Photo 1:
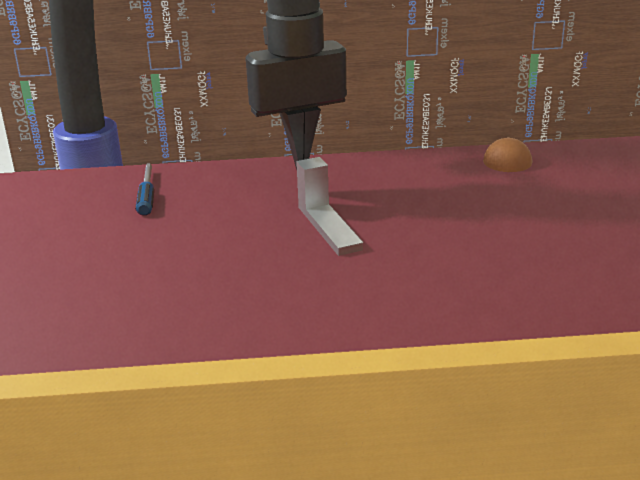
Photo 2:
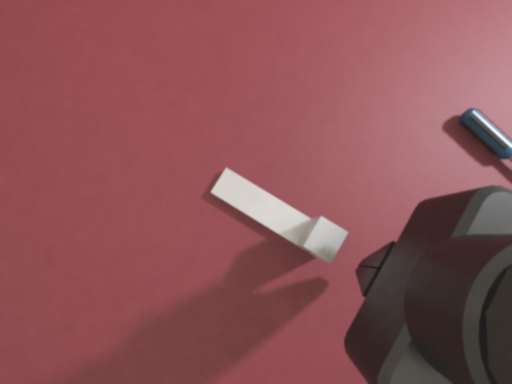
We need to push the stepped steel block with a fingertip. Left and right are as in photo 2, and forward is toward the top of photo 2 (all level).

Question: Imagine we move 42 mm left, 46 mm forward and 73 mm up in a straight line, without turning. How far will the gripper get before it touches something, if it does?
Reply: All the way
